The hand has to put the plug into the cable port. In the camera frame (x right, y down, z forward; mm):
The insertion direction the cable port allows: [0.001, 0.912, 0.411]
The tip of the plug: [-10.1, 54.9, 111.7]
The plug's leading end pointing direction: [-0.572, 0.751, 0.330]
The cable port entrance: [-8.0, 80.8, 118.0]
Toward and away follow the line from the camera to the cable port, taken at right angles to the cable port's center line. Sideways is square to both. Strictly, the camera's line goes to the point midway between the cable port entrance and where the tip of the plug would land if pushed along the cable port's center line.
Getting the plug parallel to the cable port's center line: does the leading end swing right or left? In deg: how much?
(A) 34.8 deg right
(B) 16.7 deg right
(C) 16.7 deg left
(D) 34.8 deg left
A

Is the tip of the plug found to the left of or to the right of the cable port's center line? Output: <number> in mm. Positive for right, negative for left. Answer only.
-1

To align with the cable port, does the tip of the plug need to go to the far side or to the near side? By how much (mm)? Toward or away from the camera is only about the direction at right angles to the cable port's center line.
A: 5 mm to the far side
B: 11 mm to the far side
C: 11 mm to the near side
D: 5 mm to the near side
D
